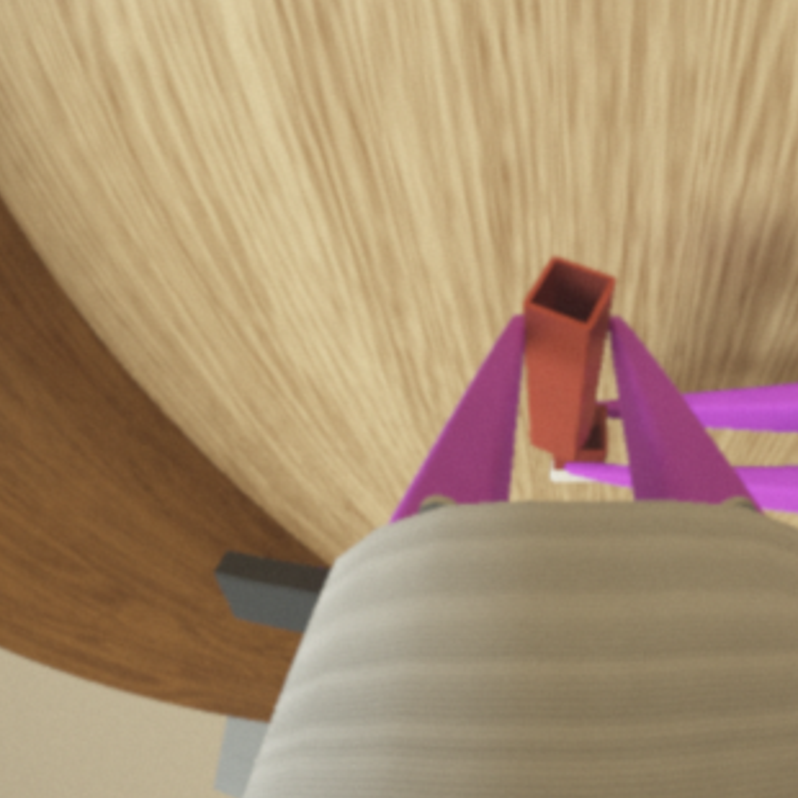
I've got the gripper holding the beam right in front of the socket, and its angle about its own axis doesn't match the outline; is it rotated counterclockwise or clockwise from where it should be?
It's rotated 24.1° clockwise from where it should be.
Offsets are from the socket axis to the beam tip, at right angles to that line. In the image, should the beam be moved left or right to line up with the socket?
Right
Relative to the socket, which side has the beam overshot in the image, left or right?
Left
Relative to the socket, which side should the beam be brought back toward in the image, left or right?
Right
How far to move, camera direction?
7.6 mm away from the camera.
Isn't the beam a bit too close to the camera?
Yes
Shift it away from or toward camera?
Away
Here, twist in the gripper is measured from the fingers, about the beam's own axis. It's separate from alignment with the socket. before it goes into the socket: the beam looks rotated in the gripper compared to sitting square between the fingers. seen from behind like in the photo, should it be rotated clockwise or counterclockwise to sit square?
counterclockwise
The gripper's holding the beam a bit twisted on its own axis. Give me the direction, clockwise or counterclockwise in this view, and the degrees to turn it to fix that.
Counterclockwise, 24.1°
